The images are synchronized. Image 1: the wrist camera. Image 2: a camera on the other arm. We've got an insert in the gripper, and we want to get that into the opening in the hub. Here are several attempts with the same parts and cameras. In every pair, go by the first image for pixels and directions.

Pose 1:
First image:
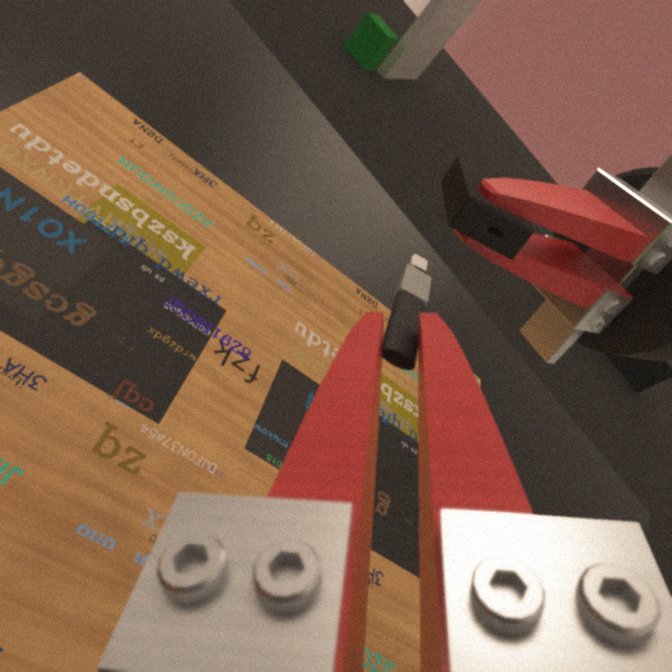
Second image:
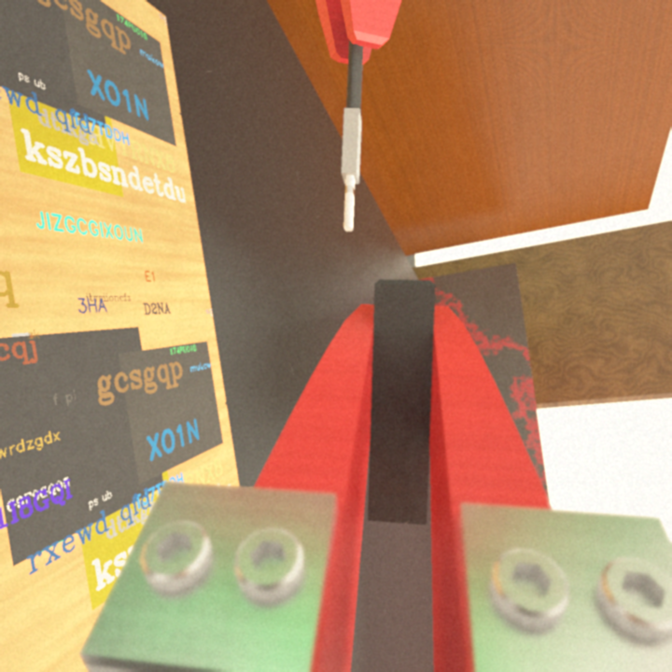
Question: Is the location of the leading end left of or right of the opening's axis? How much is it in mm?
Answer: left, 21 mm
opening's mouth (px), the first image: [495, 232]

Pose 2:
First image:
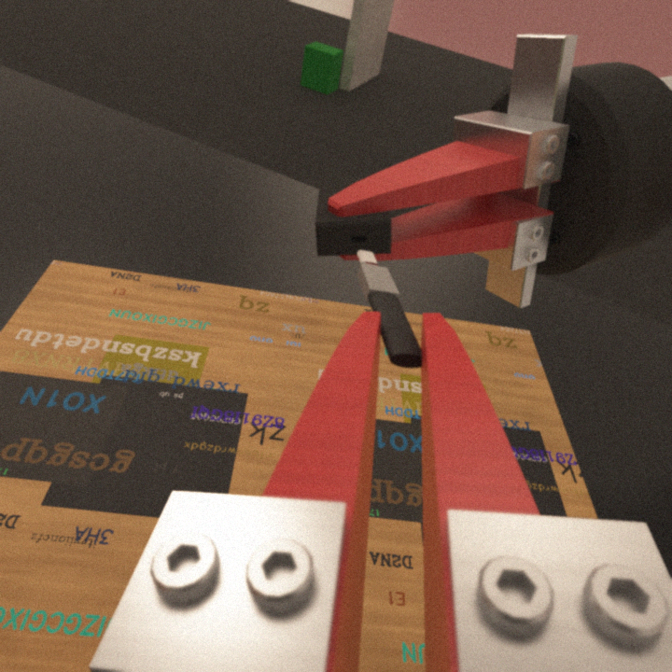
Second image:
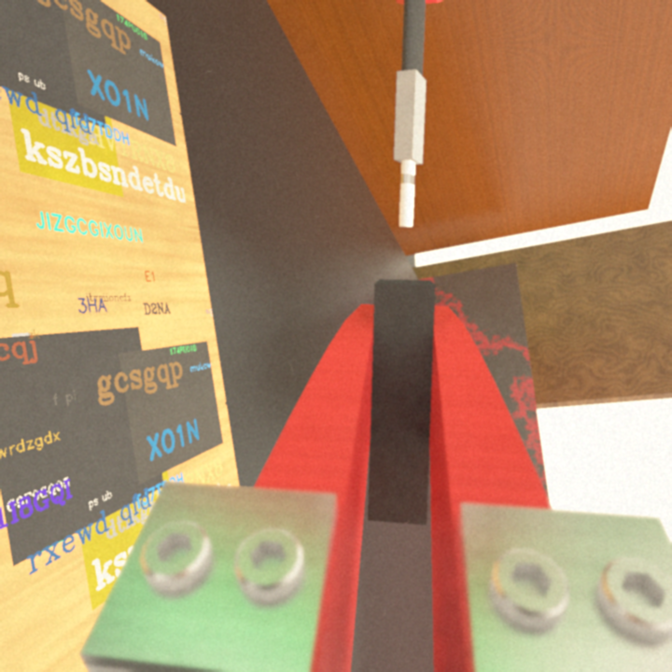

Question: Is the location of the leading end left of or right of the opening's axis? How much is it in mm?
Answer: right, 2 mm
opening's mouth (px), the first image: [358, 239]

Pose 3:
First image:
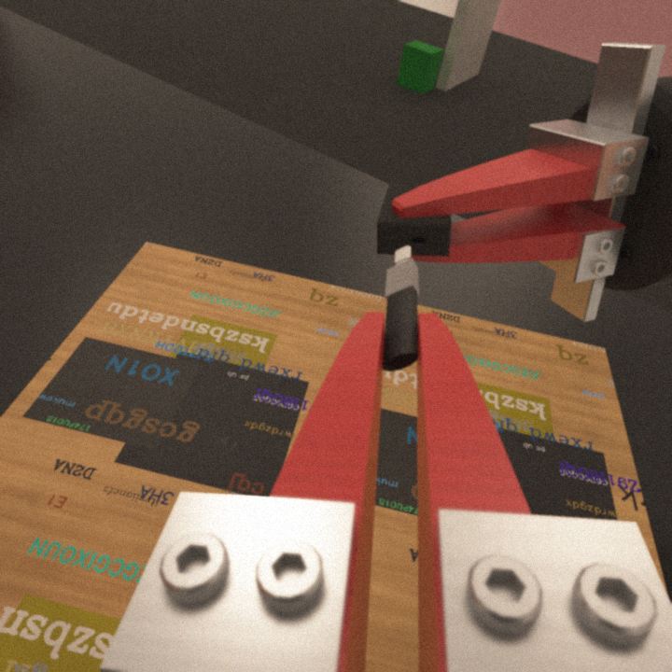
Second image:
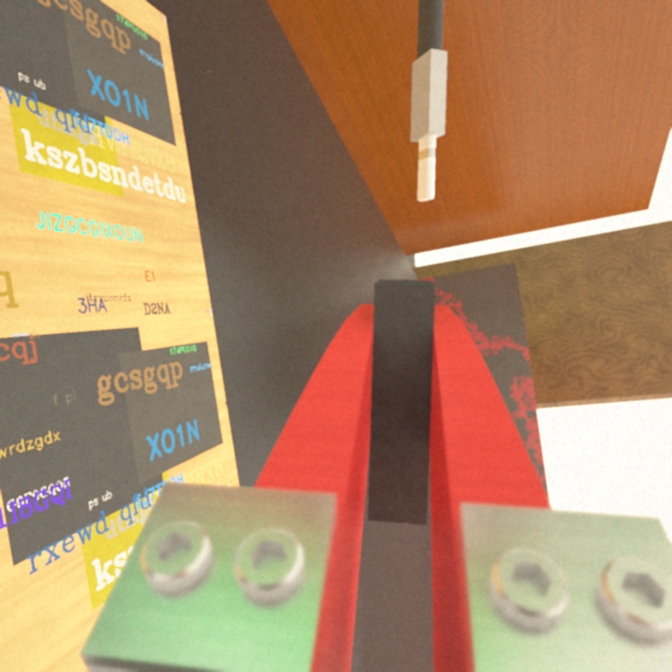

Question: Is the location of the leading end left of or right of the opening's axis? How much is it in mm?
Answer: left, 4 mm

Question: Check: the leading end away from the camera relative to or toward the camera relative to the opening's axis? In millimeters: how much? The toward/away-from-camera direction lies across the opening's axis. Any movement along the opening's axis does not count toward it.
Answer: toward, 3 mm
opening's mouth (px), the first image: [417, 240]

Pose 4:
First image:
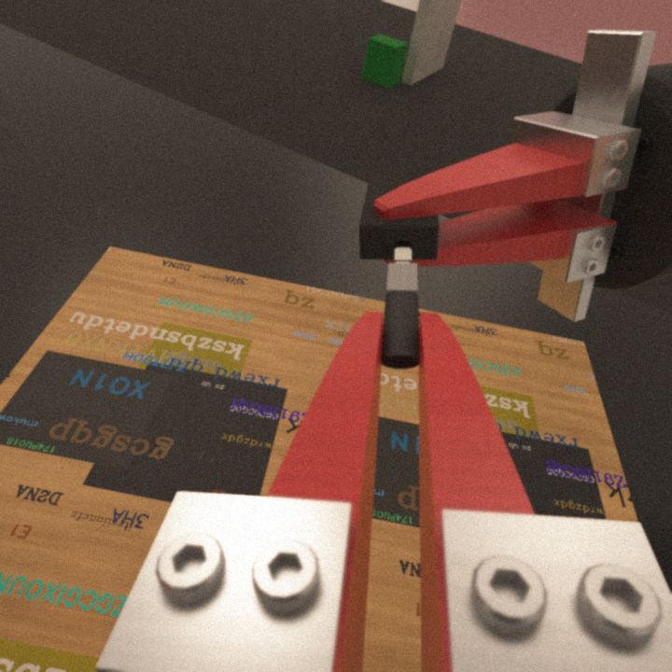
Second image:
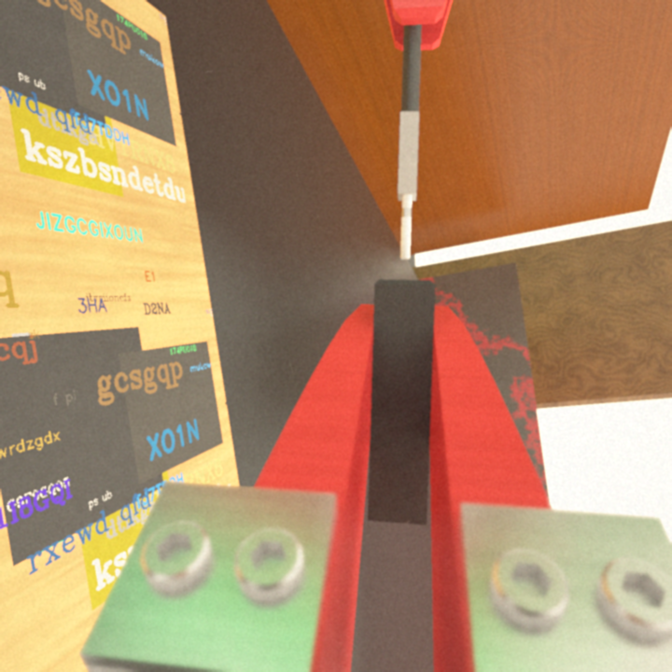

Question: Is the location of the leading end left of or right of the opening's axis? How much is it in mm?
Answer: 0 mm

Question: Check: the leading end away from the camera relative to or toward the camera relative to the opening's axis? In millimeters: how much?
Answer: 0 mm
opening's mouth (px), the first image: [403, 244]

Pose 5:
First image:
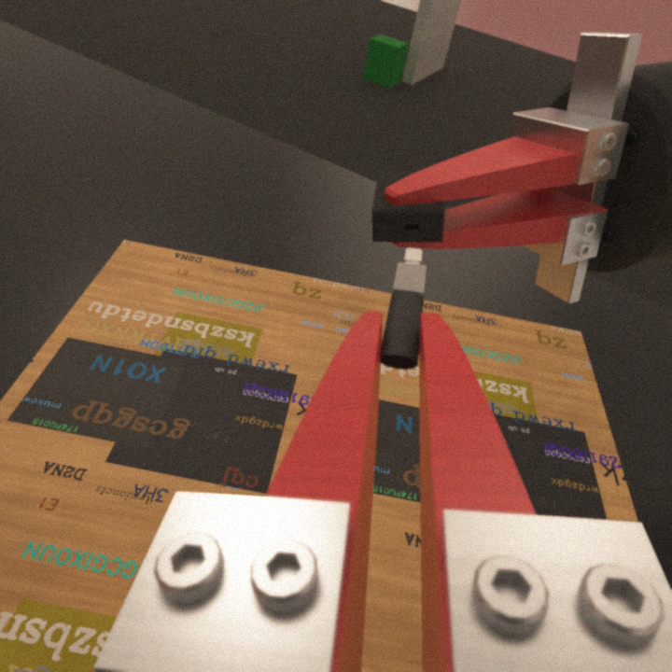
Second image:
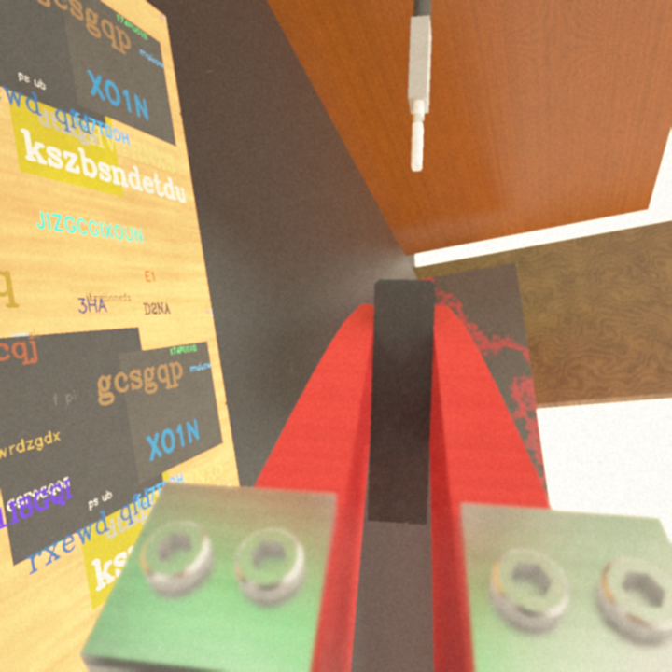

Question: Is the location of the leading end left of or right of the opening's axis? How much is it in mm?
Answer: right, 1 mm

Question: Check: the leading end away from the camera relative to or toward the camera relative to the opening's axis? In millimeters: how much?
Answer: toward, 2 mm
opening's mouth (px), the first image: [412, 227]
